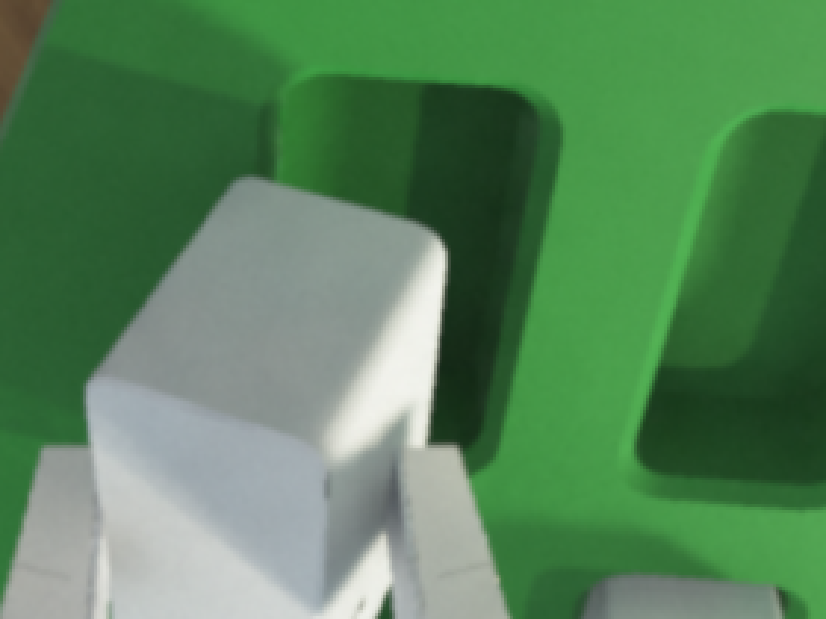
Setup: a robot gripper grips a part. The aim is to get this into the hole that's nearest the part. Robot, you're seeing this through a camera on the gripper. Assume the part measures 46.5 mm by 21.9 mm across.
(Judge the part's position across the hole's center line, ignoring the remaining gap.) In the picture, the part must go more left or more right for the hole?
More right

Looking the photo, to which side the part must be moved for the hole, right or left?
Right

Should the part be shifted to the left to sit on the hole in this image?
No

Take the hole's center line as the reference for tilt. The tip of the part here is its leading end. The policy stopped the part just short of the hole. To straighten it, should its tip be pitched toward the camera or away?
Its tip should be pitched away from the camera.

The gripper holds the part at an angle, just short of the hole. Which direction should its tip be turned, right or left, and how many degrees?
Left, 19.9 degrees

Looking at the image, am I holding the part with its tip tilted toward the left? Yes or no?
No

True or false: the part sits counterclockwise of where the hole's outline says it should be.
True.

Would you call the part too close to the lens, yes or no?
No
